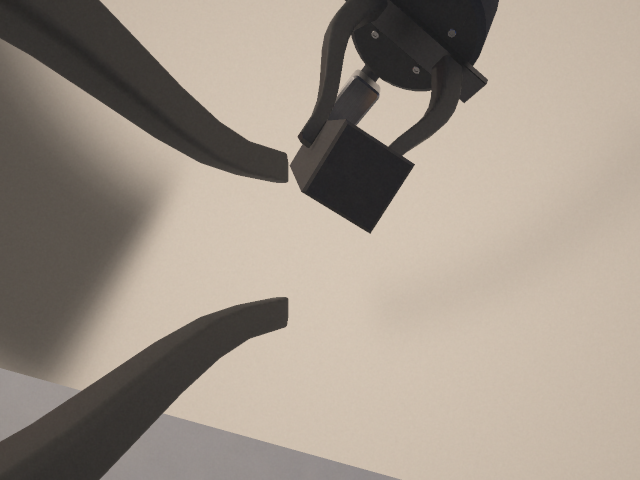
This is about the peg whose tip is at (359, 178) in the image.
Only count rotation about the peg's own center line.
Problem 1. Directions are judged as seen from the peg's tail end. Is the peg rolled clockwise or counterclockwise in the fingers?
clockwise
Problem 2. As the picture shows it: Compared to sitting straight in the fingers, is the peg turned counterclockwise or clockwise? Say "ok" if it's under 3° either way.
counterclockwise
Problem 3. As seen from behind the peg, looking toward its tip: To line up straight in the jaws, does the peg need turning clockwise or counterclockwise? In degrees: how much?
5° counterclockwise
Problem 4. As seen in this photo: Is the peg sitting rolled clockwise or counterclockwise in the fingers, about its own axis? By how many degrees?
5° counterclockwise
